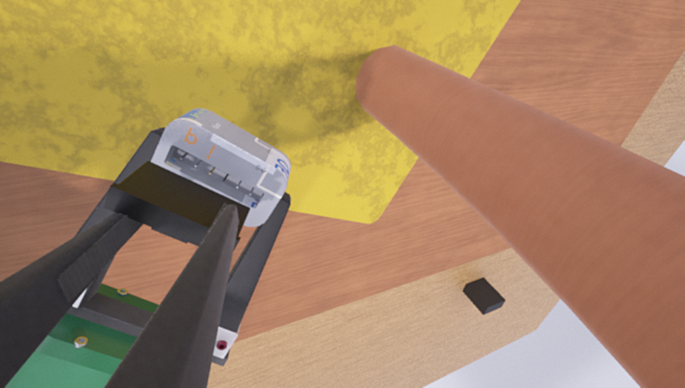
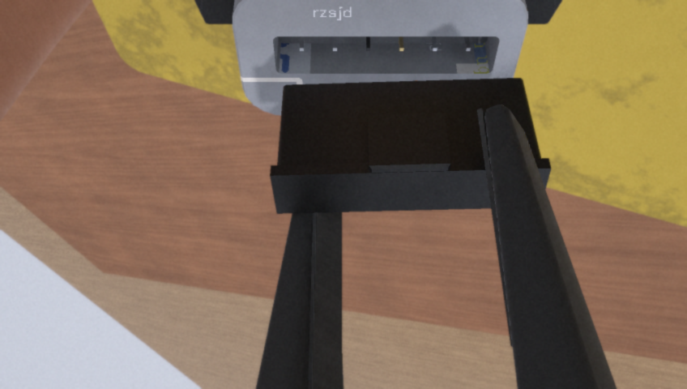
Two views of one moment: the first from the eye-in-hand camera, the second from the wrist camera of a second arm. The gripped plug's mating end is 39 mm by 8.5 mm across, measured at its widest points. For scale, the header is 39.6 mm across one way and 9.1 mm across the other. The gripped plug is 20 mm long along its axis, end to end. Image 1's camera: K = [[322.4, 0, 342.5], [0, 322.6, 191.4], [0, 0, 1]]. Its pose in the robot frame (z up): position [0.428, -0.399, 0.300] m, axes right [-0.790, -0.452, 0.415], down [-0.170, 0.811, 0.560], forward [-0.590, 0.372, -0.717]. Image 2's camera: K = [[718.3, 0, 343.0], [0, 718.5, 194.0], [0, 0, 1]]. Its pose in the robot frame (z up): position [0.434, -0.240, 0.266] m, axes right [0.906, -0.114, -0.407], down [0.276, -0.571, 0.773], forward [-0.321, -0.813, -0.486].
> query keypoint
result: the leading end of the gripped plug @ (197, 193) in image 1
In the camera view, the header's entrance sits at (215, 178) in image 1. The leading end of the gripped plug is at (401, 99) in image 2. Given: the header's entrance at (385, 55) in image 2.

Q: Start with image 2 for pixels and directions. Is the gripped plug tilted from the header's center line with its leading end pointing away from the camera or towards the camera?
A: Away
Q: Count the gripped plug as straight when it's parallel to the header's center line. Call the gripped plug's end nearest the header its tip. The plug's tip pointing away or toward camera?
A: away
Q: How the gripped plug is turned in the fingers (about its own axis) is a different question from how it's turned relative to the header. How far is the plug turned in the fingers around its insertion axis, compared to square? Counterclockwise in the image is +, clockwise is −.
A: -31°
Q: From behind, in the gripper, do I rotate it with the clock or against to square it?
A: against
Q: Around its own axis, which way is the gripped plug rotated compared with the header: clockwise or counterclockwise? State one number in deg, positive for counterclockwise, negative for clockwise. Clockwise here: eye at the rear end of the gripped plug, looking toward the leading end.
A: 2
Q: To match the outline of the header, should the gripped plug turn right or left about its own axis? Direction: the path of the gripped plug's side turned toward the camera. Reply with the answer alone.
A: Right
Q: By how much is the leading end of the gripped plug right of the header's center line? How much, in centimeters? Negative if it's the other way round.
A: 0.24
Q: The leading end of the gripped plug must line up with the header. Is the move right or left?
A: Left
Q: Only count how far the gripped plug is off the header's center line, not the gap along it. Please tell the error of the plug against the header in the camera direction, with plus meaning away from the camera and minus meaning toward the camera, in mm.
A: -1.8 mm
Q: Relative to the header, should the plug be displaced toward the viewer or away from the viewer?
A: Away from the viewer
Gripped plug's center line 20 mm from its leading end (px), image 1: (174, 224)
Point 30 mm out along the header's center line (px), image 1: (187, 216)
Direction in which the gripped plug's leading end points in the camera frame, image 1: [-0.01, -0.50, 0.87]
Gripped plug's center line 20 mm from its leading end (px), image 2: (408, 191)
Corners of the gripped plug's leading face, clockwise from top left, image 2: (282, 83), (523, 76), (516, 114), (287, 120)
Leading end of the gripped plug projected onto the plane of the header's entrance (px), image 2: (398, 47)
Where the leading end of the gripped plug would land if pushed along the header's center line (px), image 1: (208, 179)
